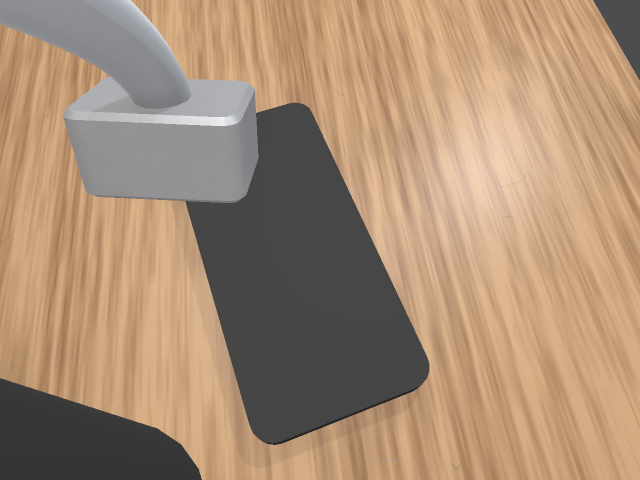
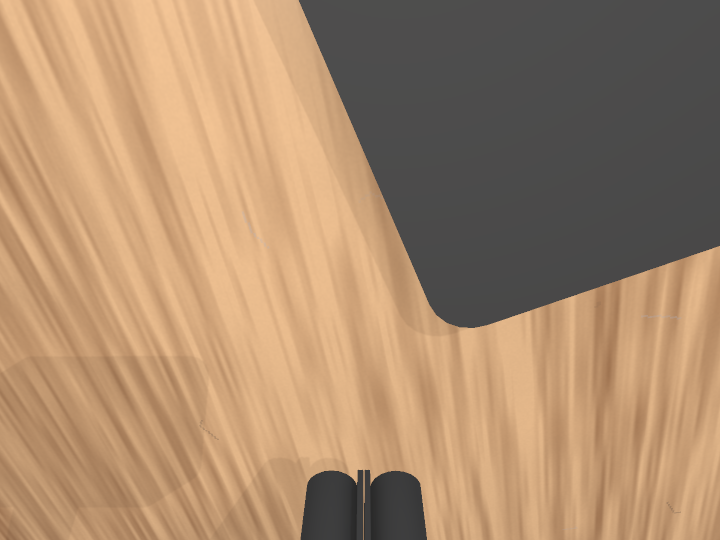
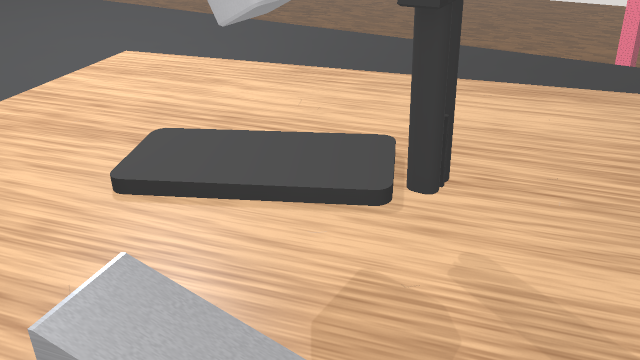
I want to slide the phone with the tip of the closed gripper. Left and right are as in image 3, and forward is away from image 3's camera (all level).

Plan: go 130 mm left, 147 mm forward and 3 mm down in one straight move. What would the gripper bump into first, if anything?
Nothing
